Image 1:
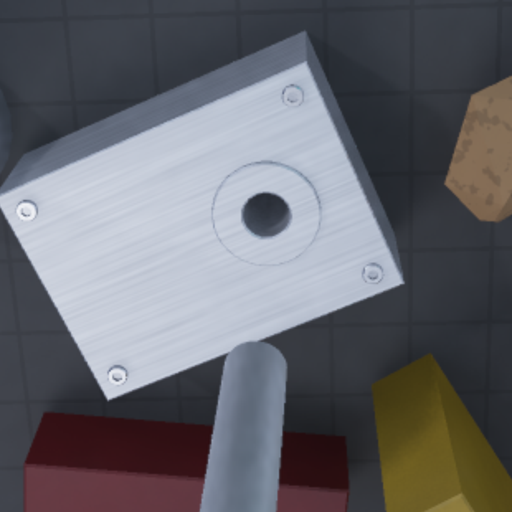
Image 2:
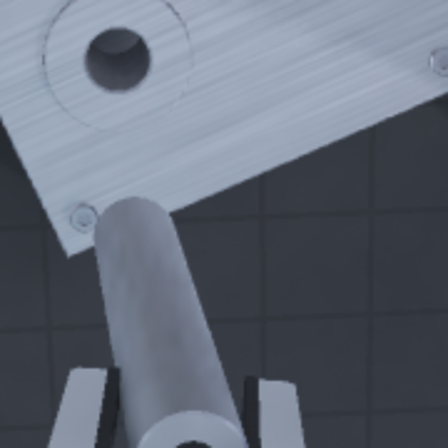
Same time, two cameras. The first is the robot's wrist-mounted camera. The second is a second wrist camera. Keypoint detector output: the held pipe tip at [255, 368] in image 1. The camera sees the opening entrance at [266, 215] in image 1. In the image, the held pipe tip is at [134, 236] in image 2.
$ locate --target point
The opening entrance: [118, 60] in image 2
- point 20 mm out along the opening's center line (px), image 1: [263, 249]
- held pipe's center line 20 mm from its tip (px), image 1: [246, 439]
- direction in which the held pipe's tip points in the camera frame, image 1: [0.05, -0.42, 0.90]
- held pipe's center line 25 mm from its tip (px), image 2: [149, 297]
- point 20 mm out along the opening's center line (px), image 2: [121, 90]
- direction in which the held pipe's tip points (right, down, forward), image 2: [-0.06, -0.30, 0.95]
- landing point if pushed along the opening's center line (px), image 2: [116, 81]
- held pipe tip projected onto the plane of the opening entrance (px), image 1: [267, 201]
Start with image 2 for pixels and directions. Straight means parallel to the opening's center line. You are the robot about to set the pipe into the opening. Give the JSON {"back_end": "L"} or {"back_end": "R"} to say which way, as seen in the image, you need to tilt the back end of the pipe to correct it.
{"back_end": "L"}
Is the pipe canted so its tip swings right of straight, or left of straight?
Left
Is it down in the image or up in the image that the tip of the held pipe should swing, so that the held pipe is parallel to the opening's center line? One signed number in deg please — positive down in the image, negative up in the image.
-3
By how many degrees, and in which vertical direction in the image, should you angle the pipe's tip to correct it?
3° up
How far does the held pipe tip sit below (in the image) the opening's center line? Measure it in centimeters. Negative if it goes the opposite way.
0.34
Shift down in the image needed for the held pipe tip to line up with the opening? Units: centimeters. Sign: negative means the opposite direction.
-0.34
